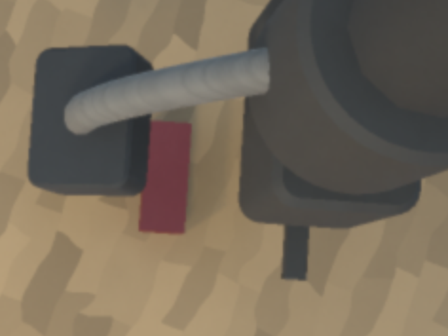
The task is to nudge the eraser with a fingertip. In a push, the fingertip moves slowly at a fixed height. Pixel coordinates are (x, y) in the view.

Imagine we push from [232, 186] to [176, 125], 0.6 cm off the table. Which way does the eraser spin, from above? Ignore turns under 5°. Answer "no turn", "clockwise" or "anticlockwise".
anticlockwise
